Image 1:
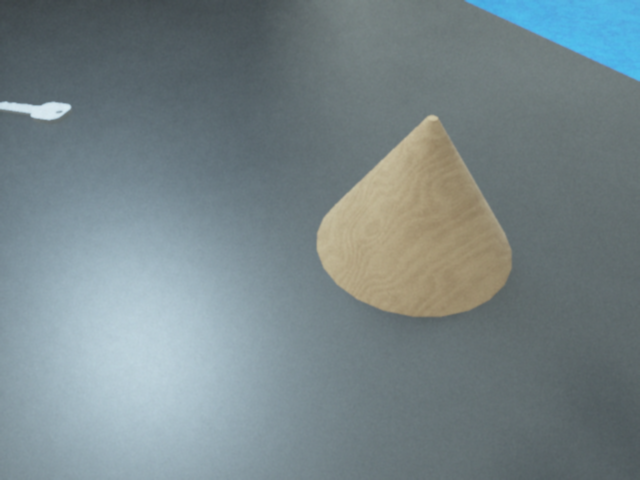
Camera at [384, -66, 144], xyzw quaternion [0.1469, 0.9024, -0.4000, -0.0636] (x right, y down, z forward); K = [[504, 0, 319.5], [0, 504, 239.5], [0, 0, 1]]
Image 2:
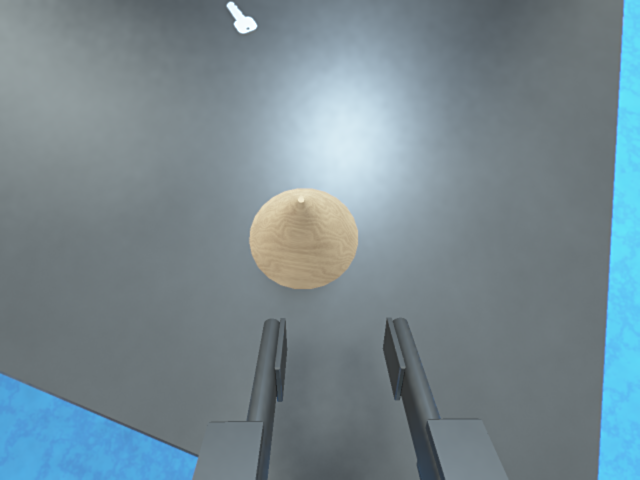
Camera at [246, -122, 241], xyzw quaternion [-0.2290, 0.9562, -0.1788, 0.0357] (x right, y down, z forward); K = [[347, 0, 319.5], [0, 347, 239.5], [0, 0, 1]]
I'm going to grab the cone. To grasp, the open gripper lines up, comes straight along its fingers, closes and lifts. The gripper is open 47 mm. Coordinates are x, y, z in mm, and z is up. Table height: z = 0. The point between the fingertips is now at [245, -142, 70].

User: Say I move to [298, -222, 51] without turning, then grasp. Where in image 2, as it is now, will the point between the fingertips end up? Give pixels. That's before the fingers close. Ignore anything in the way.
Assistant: [313, 181]

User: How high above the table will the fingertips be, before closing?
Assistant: 51 mm

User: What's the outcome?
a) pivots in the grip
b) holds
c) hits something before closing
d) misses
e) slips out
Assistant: e
